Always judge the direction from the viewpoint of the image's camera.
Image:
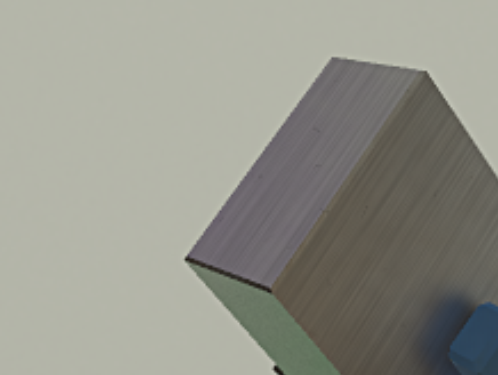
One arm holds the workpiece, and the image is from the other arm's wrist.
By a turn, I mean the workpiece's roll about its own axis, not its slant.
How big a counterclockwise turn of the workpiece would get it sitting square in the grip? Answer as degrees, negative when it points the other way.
-6
